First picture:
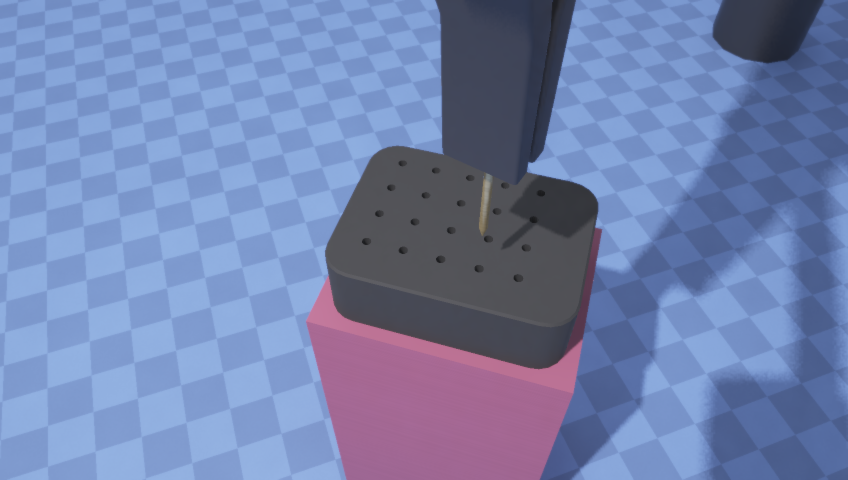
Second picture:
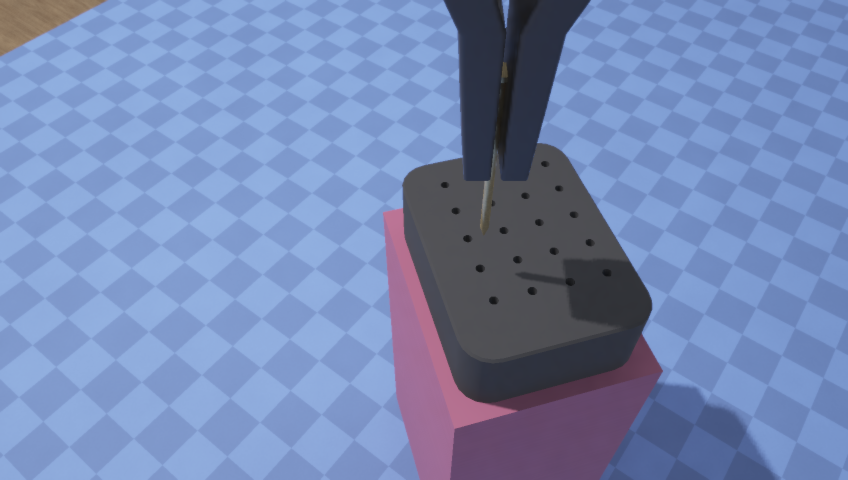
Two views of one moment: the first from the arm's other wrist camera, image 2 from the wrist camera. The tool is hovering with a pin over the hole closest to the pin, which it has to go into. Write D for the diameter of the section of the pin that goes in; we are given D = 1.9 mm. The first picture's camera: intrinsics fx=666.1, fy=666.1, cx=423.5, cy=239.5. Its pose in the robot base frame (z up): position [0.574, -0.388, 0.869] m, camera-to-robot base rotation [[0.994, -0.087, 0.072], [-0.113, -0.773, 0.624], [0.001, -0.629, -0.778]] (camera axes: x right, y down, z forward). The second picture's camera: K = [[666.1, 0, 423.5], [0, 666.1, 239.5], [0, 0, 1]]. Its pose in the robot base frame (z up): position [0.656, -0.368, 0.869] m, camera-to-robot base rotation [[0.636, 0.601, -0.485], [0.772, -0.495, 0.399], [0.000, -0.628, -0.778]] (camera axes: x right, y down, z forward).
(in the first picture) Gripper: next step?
It's lined up and straight, so slide it straight in.
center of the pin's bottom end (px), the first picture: (482, 235)
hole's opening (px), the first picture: (479, 268)
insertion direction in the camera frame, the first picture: [0.00, 0.63, 0.78]
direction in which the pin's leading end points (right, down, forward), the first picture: [0.00, 0.63, 0.78]
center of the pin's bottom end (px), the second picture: (483, 235)
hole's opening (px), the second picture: (480, 268)
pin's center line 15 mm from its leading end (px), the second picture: (489, 185)
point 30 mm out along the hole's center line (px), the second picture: (490, 173)
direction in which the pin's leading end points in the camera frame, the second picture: [0.00, 0.63, 0.78]
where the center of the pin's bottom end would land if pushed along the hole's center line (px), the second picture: (479, 268)
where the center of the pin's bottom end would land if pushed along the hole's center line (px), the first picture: (478, 268)
